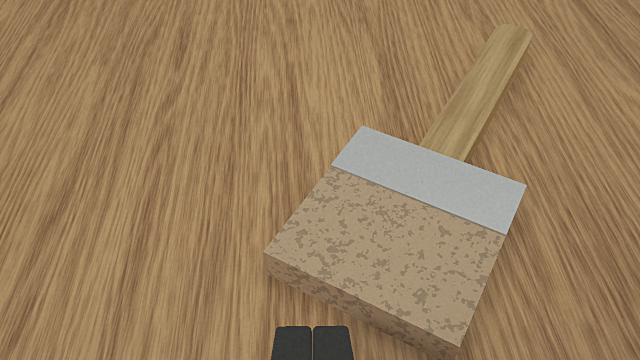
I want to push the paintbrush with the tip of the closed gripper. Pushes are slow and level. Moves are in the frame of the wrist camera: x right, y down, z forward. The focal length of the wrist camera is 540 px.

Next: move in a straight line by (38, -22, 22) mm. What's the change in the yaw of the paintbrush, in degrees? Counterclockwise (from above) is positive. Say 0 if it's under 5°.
12
